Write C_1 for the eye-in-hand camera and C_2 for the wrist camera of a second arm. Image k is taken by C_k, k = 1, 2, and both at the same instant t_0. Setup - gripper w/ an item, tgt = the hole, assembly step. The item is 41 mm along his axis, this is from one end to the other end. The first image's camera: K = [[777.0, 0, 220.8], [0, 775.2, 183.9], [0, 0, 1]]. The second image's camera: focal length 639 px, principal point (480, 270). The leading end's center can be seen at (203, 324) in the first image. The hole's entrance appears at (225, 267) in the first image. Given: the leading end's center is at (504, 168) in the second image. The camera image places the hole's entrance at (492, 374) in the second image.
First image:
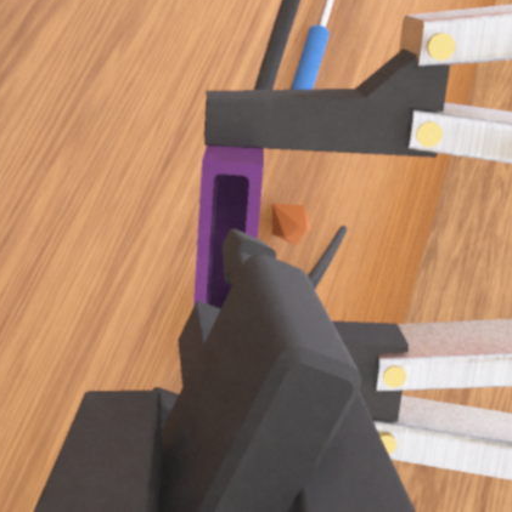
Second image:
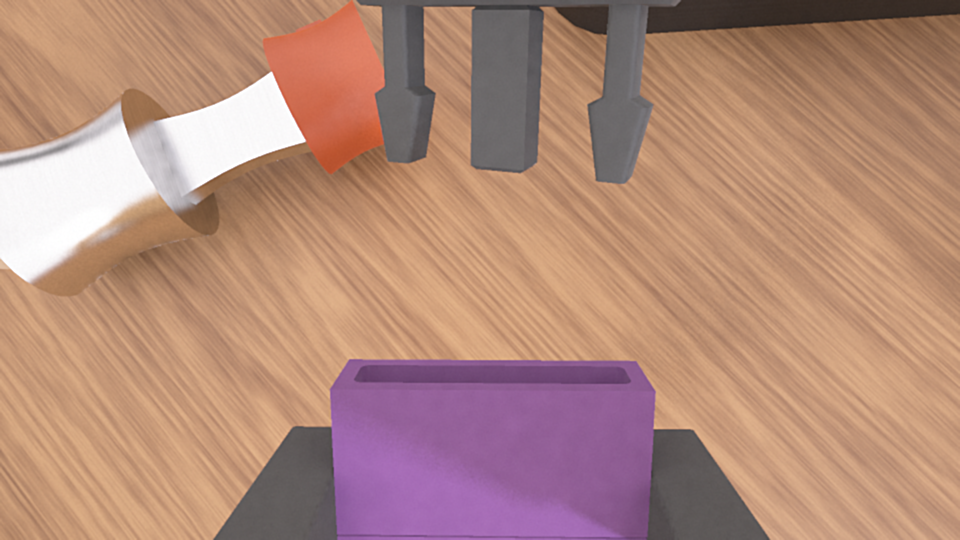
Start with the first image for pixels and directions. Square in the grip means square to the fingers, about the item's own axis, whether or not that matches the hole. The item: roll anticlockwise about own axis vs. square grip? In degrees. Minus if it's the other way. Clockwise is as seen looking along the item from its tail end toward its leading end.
-26

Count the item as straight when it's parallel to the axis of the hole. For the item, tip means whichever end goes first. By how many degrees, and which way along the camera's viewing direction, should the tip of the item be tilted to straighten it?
2° toward the camera

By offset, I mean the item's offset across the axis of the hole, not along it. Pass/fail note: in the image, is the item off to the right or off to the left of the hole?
Off to the left

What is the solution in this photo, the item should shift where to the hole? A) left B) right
B

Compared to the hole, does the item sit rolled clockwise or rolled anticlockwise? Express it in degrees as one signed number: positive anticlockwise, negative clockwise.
-21

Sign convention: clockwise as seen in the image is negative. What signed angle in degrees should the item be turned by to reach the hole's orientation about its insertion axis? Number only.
21

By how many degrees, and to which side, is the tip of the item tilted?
9° to the left

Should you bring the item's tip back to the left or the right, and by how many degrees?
The right, 9°

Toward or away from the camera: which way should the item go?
Away from the camera
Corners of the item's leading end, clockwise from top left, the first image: (230, 227), (264, 241), (178, 415), (145, 404)
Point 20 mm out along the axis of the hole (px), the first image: (218, 319)
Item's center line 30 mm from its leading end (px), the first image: (226, 454)
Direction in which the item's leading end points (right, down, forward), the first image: [-0.10, -0.27, 0.96]
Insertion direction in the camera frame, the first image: [0.05, -0.28, 0.96]
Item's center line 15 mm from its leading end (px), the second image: (507, 30)
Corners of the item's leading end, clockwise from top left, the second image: (385, 161), (405, 154), (632, 175), (624, 184)
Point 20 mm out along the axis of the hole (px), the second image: (492, 209)
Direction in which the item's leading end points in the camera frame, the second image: [-0.01, 0.94, 0.35]
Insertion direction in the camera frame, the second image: [0.00, 0.98, 0.20]
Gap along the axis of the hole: 24.6 mm
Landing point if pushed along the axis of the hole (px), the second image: (503, 368)
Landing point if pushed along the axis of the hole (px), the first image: (214, 259)
